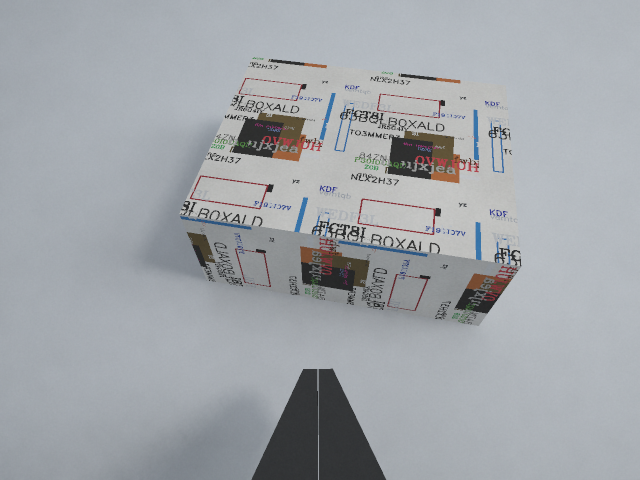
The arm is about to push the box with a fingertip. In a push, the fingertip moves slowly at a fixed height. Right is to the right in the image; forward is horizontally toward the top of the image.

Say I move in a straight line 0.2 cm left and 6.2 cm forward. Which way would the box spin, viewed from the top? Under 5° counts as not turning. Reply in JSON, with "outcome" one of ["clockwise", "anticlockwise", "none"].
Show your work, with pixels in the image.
The push goes from (318, 391) to (313, 214).
In the image, it goes mostly up.
The center of mass is at (357, 181). Projected to the push's height, it's at (359, 164).
The push's line passes left of the center of mass.
Pushing up, left of the center of mass, turns it clockwise.
Answer: {"outcome": "clockwise"}
